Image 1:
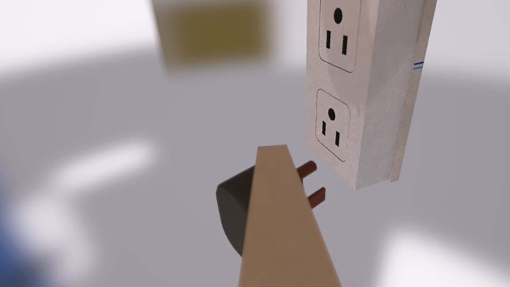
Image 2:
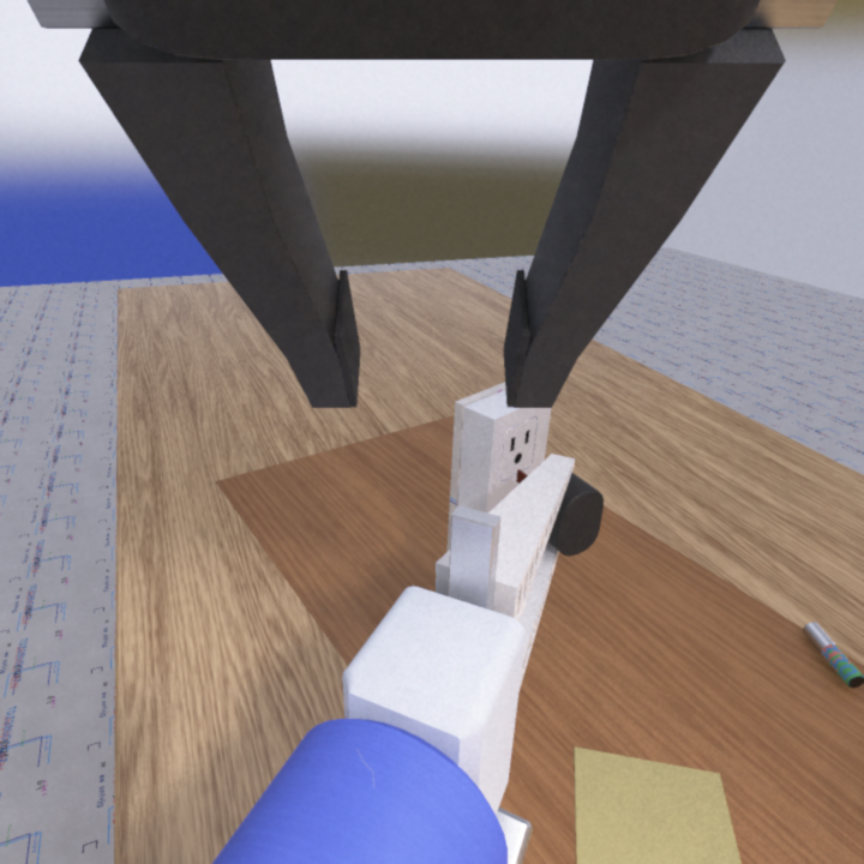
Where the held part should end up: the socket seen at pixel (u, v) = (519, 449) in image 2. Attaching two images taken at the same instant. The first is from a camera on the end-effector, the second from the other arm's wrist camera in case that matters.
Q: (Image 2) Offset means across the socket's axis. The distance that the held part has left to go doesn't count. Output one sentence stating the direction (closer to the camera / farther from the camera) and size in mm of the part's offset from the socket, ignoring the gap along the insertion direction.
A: The part is 26.5 mm closer to the camera.

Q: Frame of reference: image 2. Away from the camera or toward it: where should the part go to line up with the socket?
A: Away from it

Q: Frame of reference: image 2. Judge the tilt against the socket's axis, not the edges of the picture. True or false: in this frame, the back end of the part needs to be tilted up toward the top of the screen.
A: True

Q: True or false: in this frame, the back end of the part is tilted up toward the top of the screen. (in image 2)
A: False

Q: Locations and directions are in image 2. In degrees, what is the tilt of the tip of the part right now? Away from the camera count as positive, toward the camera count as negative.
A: +15°

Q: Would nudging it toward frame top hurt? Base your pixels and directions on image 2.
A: No
